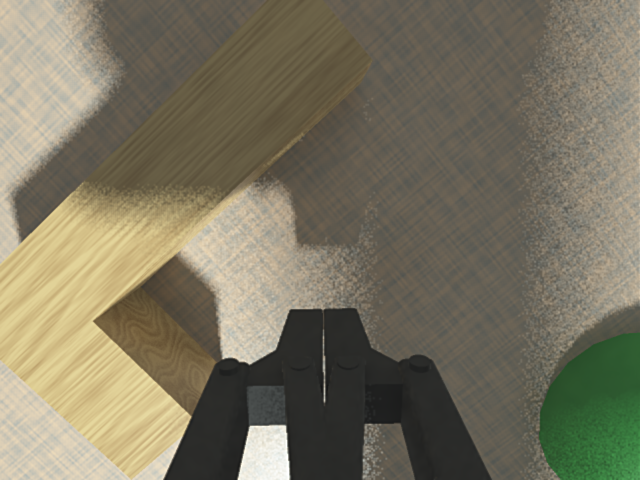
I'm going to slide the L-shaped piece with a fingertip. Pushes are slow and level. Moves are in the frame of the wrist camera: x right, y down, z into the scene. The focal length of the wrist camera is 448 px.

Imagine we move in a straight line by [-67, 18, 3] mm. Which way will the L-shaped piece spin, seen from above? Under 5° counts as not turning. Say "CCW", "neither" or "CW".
CW

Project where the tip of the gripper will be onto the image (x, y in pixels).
[91, 384]

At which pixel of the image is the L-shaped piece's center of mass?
[162, 236]
